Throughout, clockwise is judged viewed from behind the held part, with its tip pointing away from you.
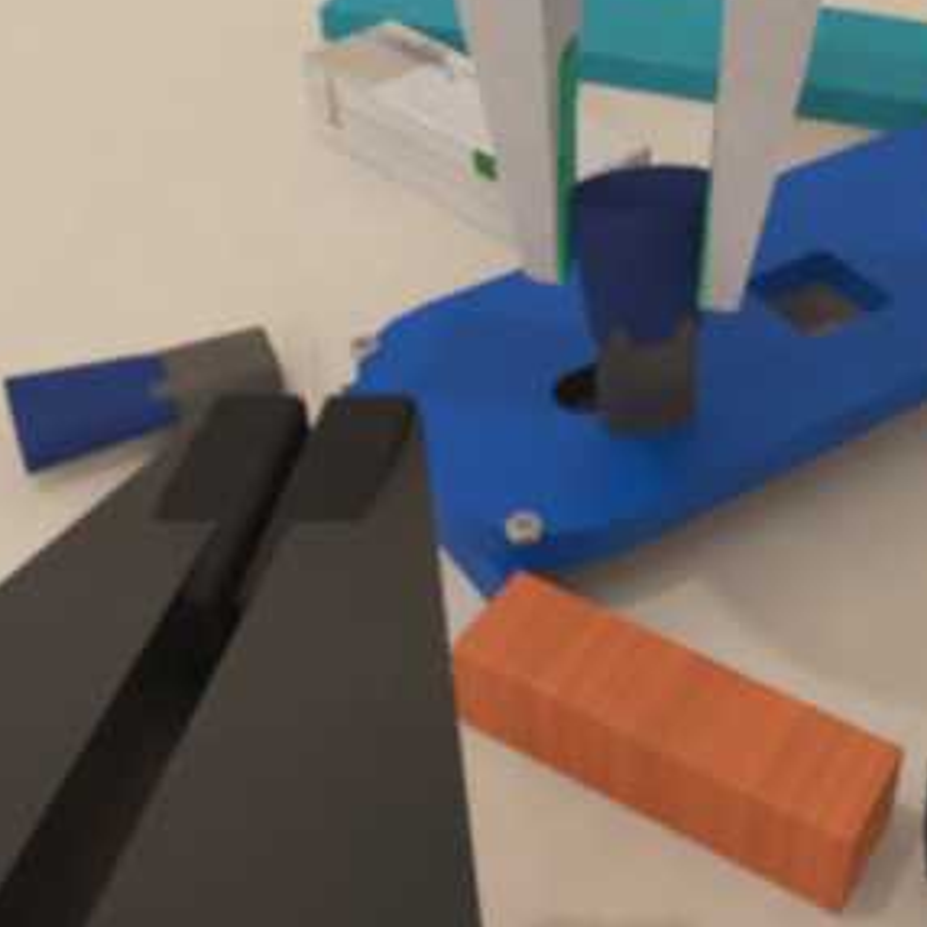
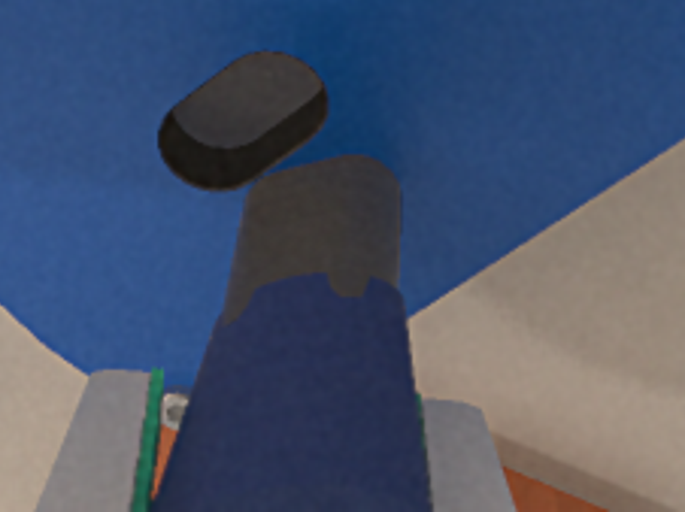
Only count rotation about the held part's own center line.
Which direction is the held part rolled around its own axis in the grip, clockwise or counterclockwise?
Counterclockwise
